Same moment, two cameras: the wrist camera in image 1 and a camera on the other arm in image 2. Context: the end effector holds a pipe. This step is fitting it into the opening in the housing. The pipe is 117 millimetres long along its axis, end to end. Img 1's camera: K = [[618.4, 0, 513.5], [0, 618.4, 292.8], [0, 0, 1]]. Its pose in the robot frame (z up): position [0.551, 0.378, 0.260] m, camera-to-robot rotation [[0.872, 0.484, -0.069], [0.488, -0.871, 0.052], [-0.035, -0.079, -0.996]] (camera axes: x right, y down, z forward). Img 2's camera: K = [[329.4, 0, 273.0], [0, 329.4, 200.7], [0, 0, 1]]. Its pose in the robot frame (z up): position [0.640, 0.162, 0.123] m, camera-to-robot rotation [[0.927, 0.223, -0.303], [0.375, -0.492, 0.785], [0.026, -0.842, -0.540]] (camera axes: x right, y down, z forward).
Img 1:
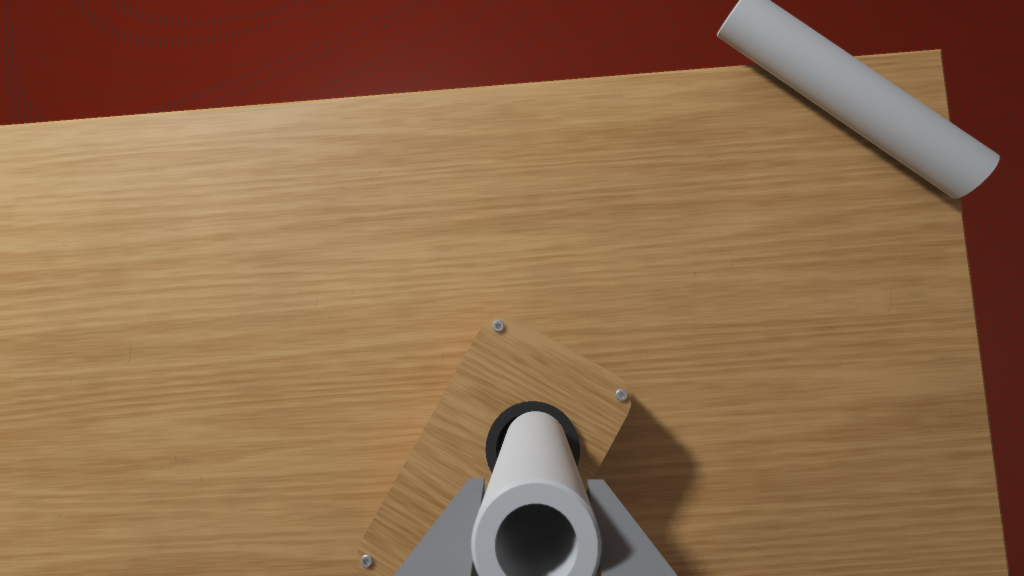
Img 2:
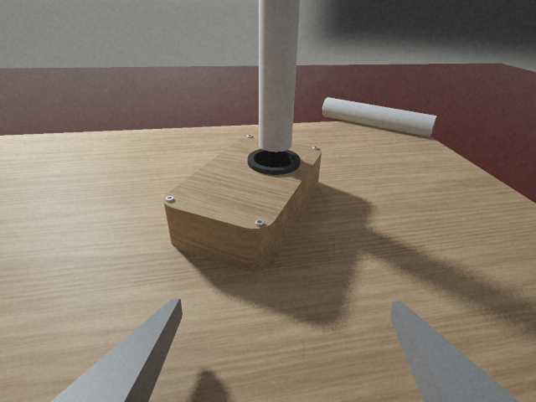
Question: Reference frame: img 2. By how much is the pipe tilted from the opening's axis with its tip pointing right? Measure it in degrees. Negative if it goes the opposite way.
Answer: 0

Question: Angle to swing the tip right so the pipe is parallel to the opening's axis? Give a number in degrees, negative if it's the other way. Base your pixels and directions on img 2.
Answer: 0

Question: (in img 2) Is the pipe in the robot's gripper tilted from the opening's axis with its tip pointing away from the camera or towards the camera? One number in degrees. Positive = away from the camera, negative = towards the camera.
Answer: -1

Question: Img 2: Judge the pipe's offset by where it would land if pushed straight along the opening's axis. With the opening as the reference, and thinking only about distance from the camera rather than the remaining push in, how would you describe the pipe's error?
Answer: Further from the camera than the target
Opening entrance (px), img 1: [532, 449]
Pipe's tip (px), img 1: [535, 442]
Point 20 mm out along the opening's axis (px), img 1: [532, 460]
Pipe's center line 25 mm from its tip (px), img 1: [535, 453]
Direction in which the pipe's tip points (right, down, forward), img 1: [0.03, 0.09, 0.99]
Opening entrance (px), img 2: [273, 158]
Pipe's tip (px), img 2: [275, 145]
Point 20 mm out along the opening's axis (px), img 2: [274, 128]
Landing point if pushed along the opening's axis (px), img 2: [274, 155]
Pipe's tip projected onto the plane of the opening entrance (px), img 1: [535, 438]

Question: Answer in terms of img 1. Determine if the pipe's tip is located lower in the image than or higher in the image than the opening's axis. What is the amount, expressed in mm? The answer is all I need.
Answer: 3.8 mm higher

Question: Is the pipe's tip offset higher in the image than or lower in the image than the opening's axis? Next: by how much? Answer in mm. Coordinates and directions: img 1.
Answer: 3.8 mm higher
